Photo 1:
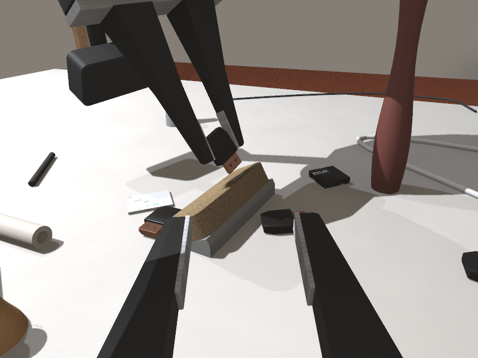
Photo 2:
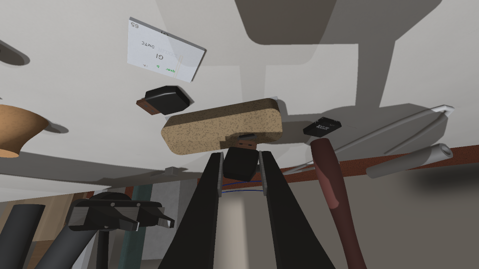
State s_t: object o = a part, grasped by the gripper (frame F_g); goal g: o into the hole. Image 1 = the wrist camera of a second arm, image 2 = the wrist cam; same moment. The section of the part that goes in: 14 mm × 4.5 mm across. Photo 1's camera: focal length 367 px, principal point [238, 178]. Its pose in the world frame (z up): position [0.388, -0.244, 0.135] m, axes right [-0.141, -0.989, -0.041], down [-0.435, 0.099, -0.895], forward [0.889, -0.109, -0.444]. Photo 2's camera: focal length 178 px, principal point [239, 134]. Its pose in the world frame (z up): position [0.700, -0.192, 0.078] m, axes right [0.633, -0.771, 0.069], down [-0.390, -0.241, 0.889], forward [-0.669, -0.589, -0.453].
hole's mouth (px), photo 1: [238, 176]
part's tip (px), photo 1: [234, 168]
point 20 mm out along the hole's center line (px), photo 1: [226, 150]
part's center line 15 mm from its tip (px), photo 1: [223, 150]
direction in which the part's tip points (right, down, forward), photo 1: [0.51, 0.79, 0.34]
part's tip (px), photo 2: [246, 142]
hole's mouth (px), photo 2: [246, 137]
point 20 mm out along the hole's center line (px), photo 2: [246, 156]
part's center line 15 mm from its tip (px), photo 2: [242, 158]
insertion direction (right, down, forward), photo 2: [0.03, -0.60, 0.80]
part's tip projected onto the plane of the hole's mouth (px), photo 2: [246, 137]
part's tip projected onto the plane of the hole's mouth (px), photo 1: [238, 176]

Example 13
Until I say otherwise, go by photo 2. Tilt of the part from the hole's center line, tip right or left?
right

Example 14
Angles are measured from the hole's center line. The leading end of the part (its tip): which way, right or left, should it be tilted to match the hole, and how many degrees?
Left, 12°

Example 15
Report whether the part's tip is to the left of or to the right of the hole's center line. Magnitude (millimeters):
0 mm

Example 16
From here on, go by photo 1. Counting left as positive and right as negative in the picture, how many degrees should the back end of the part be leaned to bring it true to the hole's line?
-7°

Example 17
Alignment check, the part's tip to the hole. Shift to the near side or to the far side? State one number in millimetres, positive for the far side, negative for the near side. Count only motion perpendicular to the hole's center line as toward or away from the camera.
0

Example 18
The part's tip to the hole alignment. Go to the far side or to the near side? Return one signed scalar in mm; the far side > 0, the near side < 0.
0

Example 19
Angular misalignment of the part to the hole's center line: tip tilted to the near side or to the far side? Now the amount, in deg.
9° to the far side

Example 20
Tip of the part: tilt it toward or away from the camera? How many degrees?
Toward, 9°
